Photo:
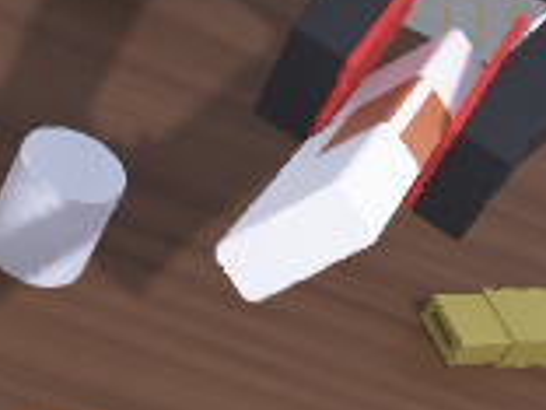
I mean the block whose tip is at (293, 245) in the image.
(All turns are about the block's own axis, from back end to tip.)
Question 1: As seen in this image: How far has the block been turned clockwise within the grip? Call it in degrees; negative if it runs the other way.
28
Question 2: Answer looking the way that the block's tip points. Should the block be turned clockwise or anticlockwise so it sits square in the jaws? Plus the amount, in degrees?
Clockwise, 28°
